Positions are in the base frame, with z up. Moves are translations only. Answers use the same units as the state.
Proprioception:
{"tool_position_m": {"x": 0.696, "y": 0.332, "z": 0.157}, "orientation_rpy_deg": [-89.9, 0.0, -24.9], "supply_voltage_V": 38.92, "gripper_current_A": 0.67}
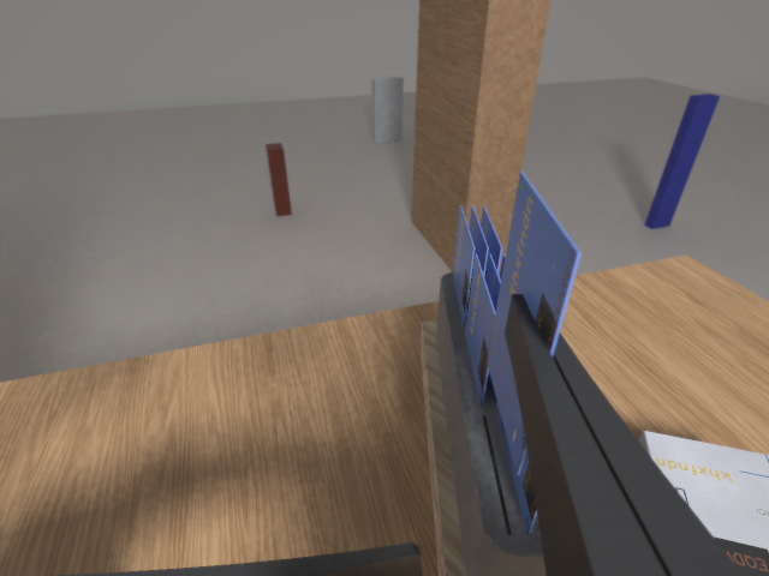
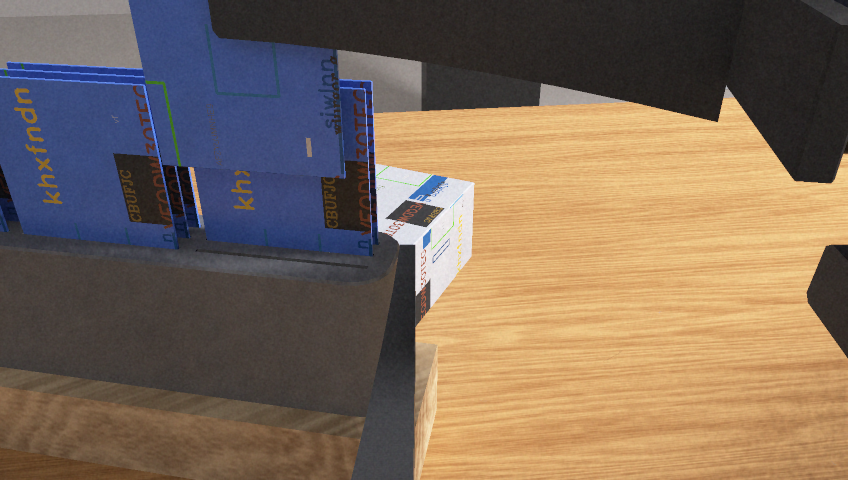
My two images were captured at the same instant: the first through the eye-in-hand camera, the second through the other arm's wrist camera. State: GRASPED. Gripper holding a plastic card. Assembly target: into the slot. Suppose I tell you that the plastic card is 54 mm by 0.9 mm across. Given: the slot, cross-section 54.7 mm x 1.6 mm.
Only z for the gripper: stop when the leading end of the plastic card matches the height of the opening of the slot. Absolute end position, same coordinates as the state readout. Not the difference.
{"x": 0.696, "y": 0.332, "z": 0.128}
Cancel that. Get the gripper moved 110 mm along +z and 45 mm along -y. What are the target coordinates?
{"x": 0.696, "y": 0.287, "z": 0.267}
